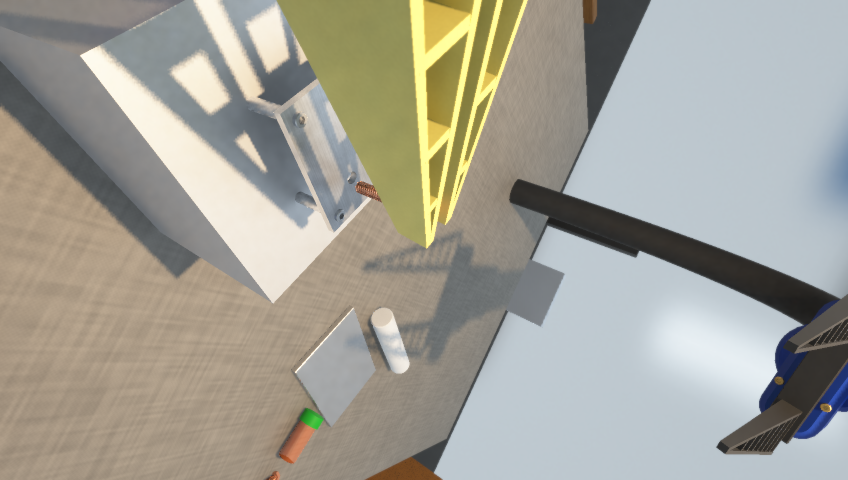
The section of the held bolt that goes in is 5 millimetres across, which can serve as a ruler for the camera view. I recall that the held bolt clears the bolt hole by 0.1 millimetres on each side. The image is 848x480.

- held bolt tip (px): (359, 186)
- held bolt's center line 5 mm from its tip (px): (368, 190)
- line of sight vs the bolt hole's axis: 52.4 degrees
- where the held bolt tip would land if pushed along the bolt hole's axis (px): (347, 181)
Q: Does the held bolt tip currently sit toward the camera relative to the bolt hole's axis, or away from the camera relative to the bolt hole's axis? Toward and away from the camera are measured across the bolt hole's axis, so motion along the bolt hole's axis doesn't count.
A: toward
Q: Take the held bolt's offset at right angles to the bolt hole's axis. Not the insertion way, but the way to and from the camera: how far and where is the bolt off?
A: 2.0 mm too close to the camera
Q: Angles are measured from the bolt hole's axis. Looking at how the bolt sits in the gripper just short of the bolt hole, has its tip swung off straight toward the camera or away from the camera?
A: Its tip has swung 7.8° away from the camera.
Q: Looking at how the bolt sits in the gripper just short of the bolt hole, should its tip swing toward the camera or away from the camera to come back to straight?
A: Its tip should swing 7.8° toward the camera.
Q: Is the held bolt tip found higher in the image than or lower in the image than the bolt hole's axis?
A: lower
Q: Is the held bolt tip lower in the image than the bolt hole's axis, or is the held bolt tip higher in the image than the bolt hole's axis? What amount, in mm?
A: lower, 2.2 mm
